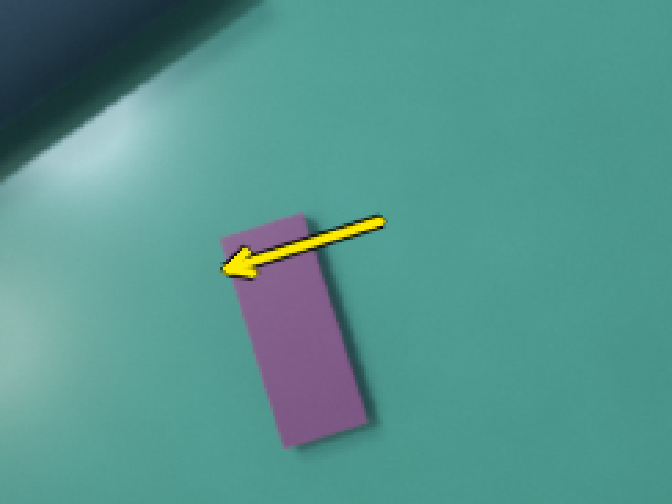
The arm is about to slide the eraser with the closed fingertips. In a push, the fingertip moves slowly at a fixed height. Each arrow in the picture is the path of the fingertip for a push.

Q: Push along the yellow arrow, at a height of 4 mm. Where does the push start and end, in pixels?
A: From [379, 221] to [228, 269]

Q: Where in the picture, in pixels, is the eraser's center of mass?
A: [294, 328]

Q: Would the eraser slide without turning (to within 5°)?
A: No.
